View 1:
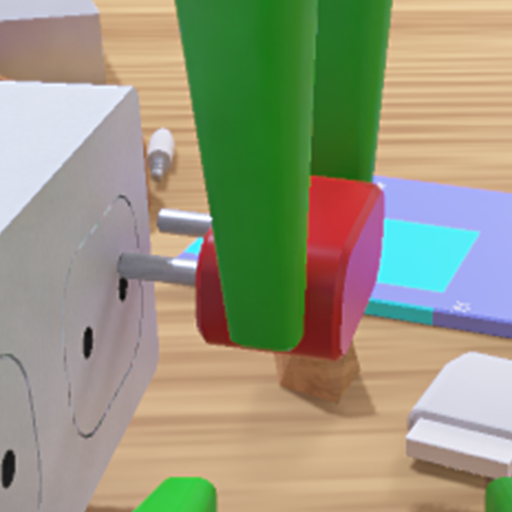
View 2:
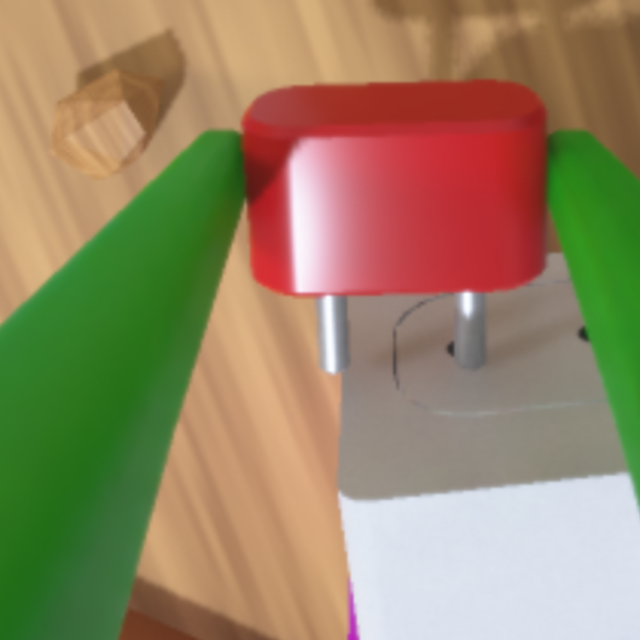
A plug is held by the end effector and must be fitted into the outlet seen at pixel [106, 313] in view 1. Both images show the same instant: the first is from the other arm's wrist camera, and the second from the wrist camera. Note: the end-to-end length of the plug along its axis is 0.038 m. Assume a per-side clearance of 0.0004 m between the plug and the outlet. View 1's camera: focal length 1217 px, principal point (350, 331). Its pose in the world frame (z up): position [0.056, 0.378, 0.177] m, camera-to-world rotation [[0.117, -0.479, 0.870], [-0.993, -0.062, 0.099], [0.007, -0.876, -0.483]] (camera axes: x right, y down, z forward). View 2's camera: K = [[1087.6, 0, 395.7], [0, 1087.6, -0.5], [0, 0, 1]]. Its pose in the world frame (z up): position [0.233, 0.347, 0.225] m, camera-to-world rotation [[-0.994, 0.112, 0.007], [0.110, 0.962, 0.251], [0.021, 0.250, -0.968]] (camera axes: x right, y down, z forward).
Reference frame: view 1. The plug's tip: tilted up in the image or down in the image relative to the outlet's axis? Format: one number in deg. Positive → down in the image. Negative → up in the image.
-4

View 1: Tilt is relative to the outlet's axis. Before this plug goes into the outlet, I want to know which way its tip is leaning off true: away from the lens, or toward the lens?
Away from the lens

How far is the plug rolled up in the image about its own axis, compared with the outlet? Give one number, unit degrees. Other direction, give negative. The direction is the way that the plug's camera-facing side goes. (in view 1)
+1

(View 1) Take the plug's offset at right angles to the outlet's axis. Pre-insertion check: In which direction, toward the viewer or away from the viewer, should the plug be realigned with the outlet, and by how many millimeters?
Toward the viewer, 14.4 mm

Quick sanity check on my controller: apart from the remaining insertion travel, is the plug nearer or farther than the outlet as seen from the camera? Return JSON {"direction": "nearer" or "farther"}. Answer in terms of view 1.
{"direction": "farther"}

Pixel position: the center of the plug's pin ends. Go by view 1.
(141, 241)

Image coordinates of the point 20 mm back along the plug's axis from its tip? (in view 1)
(255, 255)

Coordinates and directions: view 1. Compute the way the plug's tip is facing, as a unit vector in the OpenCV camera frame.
[-0.98, -0.13, 0.15]

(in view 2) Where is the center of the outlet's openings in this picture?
(529, 340)

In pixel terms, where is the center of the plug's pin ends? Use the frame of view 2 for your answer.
(402, 365)

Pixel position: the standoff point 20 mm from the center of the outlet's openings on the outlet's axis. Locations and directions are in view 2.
(518, 213)

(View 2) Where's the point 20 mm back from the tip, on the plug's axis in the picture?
(398, 232)

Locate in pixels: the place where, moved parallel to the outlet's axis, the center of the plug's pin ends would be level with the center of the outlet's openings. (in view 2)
(403, 371)

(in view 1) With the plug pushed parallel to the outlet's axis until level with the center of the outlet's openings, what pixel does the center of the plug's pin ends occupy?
(135, 241)
